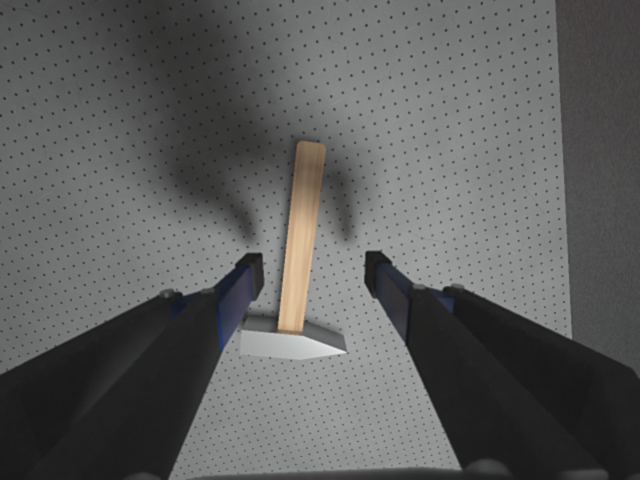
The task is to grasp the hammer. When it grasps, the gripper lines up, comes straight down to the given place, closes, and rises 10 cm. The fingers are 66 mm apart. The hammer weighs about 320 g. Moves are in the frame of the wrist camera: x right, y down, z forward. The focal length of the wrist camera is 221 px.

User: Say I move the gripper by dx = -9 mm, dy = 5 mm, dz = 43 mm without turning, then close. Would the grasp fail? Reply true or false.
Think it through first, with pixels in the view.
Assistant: Open fingertips: (266, 268) and (344, 267)
Their height above the table: 6 mm
Way in: clear.
The fingers overlap it by 11 mm from their tips.
Width at the pads: 25 mm
Once gripped, the pads press on it head-on.
Weight: about 320 g
Center of mass: (287, 328), 55 mm horizontally from the middle of where it's gripped
The pads can hold that.
Answer: false
